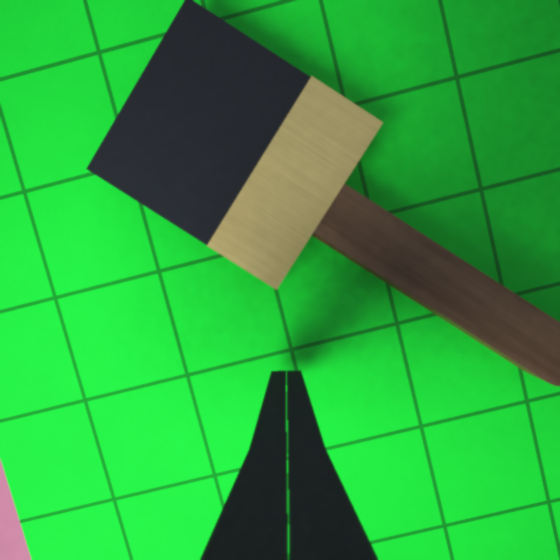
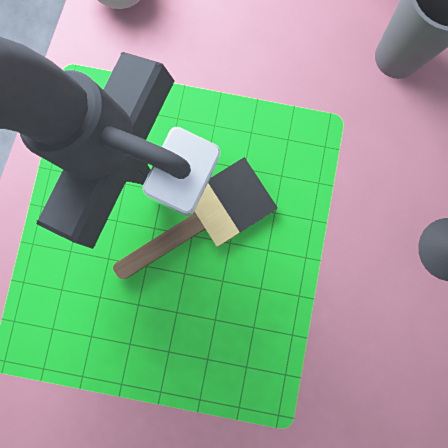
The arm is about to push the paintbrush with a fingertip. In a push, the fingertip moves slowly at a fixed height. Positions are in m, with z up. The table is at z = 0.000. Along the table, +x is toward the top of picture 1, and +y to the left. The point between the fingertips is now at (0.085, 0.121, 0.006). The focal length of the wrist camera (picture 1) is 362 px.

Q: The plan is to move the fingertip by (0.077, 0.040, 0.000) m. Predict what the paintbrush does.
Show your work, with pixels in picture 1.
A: The push goes from (286, 378) to (165, 146).
In picture 1, it goes mostly up.
The center of mass is at (307, 198).
The push's line passes left of the center of mass.
Pushing up, left of the center of mass, turns it clockwise.
Answer: It slides, and turns clockwise by about 15° (seen from above).
